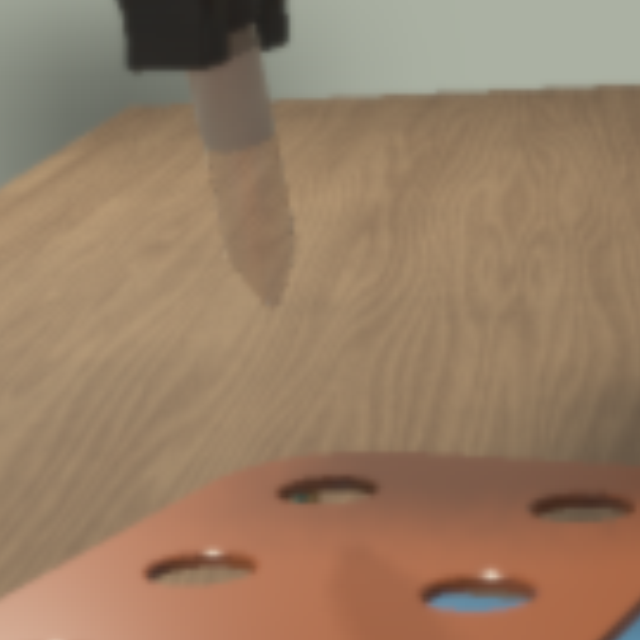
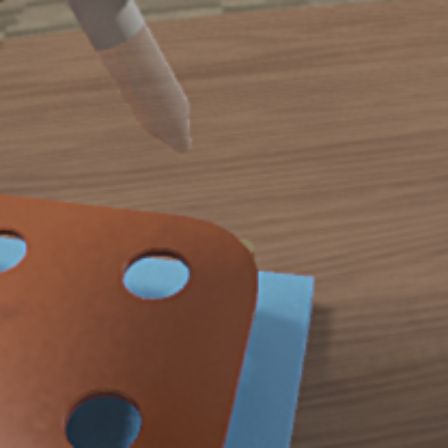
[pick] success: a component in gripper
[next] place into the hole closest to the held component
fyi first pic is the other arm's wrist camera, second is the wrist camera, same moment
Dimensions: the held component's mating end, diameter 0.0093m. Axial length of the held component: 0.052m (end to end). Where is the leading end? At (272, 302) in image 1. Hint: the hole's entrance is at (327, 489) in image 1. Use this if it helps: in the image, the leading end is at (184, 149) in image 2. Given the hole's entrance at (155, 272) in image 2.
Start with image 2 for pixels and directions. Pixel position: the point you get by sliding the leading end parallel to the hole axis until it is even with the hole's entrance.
(193, 243)

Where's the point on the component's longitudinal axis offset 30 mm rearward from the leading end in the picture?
(104, 9)

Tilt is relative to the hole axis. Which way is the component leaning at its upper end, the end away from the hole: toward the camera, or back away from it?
Back away from it

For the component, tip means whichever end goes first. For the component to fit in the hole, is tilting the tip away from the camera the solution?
Yes

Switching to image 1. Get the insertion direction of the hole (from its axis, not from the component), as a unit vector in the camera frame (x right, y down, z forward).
[0.05, 0.98, 0.18]

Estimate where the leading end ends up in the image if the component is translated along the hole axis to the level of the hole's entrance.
(283, 474)

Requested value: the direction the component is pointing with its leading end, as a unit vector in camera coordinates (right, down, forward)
[0.15, 0.84, 0.52]

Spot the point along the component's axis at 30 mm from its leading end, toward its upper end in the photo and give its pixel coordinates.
(231, 100)

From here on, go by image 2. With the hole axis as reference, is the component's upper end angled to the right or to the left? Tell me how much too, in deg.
Left, 21 degrees

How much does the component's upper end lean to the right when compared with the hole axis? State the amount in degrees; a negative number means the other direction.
-21

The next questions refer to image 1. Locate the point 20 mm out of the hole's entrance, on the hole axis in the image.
(318, 338)

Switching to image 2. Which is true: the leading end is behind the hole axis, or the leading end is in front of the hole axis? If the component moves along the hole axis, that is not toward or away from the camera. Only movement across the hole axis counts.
Behind

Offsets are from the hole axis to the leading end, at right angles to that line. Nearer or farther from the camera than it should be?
farther
